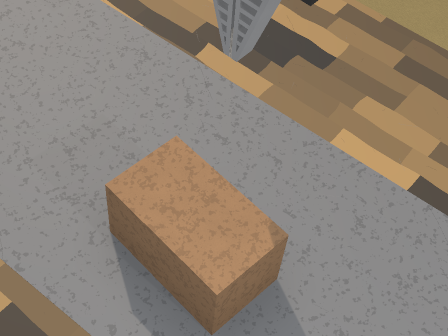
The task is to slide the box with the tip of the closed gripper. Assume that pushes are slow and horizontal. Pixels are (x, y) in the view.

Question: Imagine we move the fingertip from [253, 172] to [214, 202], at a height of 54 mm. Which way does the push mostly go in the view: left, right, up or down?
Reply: left

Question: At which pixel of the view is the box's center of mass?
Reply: [193, 233]

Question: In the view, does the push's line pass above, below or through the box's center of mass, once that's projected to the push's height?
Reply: Through it

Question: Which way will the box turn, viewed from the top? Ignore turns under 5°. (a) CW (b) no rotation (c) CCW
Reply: b
